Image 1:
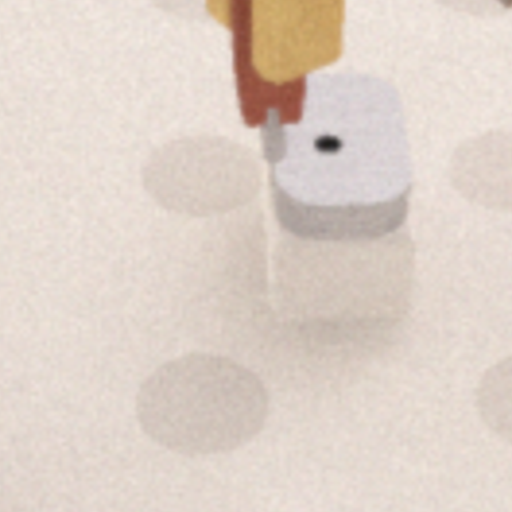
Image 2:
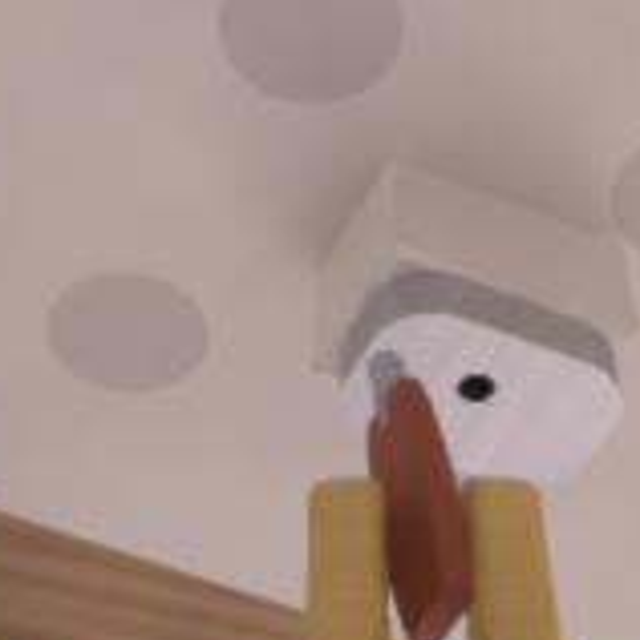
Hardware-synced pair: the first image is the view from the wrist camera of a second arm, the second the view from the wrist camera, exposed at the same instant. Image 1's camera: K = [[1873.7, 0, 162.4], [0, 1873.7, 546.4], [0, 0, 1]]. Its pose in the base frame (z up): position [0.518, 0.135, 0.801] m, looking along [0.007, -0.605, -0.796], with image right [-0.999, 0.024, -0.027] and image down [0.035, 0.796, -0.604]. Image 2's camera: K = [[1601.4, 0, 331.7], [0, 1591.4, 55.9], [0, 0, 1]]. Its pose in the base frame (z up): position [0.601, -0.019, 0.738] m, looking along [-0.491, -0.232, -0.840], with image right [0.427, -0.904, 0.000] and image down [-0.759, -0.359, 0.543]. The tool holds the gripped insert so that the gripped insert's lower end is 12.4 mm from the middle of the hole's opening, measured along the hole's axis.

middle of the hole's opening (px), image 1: (328, 144)
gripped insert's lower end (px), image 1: (274, 155)
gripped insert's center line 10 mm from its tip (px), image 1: (271, 95)
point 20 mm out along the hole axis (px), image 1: (334, 37)
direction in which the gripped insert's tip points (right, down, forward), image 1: [0.08, 0.69, 0.72]
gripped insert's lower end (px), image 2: (384, 363)
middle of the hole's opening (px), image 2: (476, 388)
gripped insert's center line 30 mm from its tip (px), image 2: (440, 615)
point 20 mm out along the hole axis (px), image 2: (491, 530)
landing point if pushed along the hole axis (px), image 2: (381, 280)
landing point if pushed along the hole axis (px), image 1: (272, 220)

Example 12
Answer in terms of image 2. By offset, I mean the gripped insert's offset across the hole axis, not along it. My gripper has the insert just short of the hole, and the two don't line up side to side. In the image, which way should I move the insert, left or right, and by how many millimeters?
Right, 9.3 mm

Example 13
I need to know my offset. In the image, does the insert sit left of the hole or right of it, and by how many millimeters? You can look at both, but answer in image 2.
Left of it, 9.3 mm

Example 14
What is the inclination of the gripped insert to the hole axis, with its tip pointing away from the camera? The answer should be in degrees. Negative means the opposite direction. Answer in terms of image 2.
-1

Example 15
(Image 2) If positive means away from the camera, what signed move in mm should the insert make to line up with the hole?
+16.5 mm

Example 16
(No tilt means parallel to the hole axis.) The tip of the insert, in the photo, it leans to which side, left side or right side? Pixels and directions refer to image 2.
left

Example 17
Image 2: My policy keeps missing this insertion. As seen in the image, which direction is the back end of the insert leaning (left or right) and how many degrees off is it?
Right, 7 degrees

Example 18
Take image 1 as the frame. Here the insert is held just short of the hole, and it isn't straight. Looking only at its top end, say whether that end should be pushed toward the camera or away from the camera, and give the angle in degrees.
Toward the camera, 6°

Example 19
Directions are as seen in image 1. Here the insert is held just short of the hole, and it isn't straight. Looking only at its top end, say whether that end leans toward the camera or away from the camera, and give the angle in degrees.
Away from the camera, 6°
